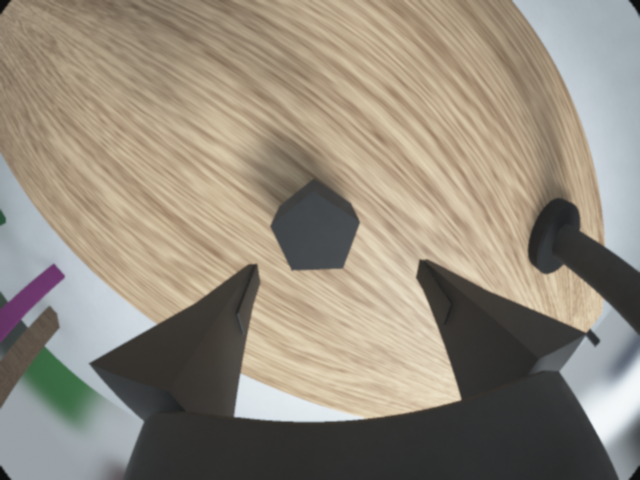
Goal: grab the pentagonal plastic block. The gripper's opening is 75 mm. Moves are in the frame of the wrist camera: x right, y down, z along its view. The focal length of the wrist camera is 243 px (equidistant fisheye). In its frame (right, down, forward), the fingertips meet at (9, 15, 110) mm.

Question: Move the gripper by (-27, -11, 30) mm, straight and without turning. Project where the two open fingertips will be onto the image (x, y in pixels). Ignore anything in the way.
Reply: (227, 246) and (353, 244)

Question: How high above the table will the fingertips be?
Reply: 49 mm

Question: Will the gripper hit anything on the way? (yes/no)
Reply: no
